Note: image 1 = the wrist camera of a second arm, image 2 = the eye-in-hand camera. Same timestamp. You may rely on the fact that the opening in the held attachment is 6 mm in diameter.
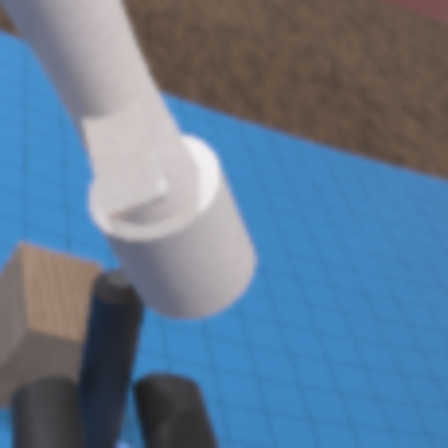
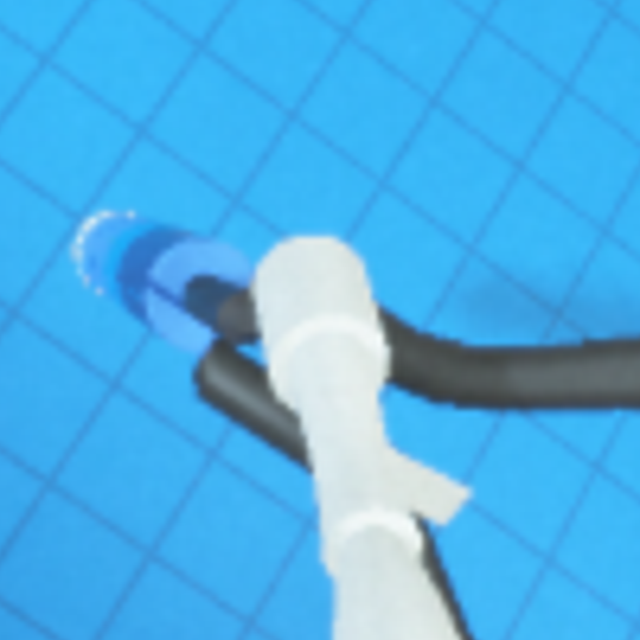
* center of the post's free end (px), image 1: (122, 276)
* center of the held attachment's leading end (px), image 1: (195, 271)
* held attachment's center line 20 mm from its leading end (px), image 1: (137, 153)
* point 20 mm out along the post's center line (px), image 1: (144, 110)
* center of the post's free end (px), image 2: (247, 319)
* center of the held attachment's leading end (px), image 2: (309, 282)
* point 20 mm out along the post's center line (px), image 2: (280, 336)
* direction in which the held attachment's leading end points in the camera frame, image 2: [-0.15, -0.50, 0.85]
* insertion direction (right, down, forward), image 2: [-0.21, -0.05, 0.98]
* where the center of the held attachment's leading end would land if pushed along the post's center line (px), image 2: (304, 281)
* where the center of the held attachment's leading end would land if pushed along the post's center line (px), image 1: (192, 290)
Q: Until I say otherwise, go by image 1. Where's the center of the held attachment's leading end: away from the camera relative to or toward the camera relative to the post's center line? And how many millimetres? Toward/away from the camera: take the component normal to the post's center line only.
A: toward, 1 mm
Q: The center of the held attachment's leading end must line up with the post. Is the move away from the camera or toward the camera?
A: away
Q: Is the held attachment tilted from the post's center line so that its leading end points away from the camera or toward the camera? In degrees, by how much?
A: away, 20 degrees
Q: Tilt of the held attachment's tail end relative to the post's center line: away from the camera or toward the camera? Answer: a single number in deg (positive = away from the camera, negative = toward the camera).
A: -20
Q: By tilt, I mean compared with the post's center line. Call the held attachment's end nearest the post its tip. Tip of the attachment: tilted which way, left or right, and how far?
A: 19° to the right
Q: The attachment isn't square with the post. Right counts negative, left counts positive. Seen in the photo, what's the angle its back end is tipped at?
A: 19°
